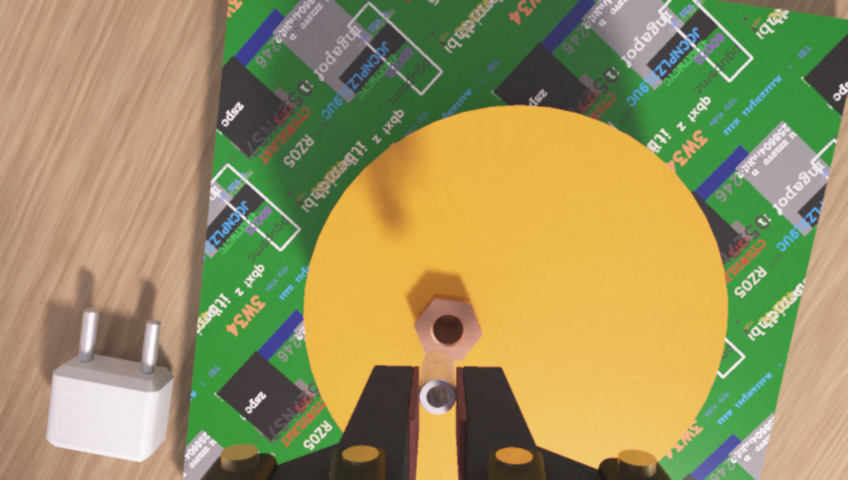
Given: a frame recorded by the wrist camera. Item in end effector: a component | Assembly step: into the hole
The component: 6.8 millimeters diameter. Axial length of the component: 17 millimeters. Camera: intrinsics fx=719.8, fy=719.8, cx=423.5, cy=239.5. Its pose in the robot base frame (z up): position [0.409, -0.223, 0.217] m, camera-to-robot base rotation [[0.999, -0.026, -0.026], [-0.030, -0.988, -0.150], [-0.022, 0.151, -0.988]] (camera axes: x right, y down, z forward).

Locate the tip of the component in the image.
(437, 366)

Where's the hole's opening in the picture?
(448, 330)

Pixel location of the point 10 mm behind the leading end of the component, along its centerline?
(437, 382)

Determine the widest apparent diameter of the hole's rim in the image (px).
31

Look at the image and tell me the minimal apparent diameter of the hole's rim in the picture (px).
30

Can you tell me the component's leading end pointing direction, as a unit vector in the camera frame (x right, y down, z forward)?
[0.02, -0.15, 0.99]

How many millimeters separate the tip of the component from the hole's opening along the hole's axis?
17.7 mm

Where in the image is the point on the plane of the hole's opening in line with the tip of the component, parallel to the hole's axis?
(438, 340)

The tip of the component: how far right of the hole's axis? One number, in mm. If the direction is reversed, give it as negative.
-2.3

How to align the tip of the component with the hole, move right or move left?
right

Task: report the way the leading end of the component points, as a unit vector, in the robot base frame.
[0.00, 0.00, -1.00]

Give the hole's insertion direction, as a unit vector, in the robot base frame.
[0.00, 0.00, -1.00]

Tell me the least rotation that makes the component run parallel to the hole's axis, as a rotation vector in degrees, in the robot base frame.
[0, 0, 0]

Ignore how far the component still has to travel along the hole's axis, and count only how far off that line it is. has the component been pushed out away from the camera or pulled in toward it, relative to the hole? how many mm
pushed out away from the camera, 2.5 mm
